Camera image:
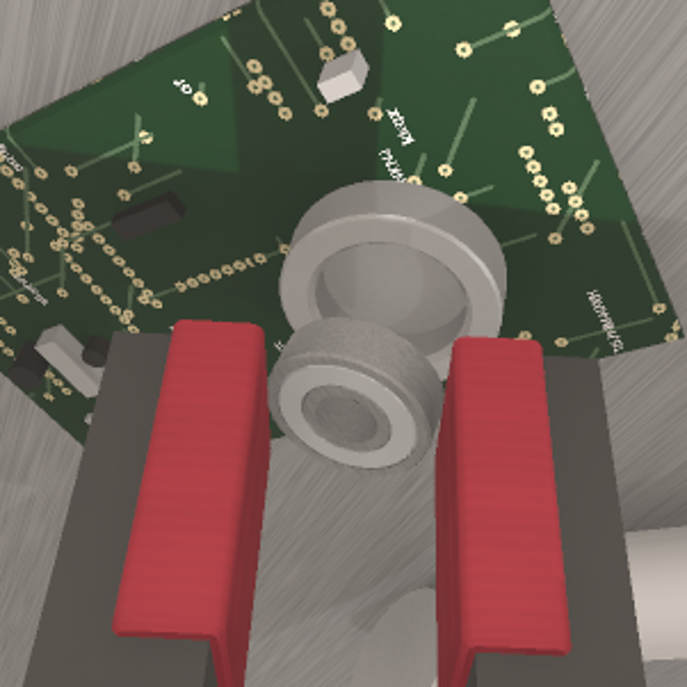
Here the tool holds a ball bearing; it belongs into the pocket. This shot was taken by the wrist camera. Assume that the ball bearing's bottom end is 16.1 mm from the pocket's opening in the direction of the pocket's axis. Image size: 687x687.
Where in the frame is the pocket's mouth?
[389, 309]
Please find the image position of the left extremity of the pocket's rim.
[314, 290]
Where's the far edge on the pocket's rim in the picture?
[376, 360]
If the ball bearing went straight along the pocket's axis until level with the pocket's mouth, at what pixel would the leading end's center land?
[388, 279]
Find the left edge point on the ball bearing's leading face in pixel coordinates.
[284, 353]
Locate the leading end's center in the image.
[363, 383]
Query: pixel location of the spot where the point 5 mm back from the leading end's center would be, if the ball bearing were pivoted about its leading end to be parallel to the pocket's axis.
[354, 419]
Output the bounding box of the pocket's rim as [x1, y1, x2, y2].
[314, 247, 465, 363]
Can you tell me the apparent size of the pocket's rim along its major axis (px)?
153 px
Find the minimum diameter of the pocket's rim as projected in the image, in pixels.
113 px
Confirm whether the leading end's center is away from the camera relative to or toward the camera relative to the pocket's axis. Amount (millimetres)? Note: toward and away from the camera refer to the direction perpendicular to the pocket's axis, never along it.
toward, 4.5 mm
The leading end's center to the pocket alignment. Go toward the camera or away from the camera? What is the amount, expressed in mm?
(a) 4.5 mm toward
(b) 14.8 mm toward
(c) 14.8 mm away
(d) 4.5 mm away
d
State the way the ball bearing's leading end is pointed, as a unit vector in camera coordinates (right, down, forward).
[0.31, -0.76, 0.58]
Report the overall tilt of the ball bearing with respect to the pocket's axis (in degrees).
8.6°
